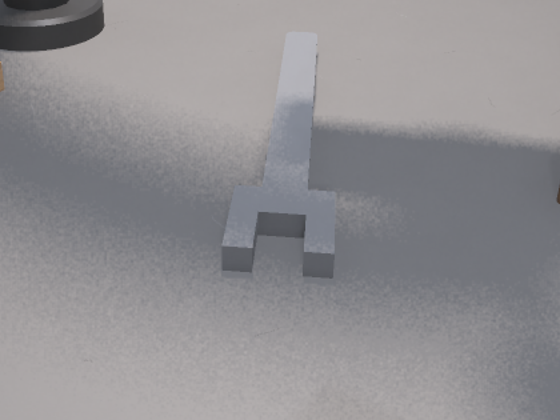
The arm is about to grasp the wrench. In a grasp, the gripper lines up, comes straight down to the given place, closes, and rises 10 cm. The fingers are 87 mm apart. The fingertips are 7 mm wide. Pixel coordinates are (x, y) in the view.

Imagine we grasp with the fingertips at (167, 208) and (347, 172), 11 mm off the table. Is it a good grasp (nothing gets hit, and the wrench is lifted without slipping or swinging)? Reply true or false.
false
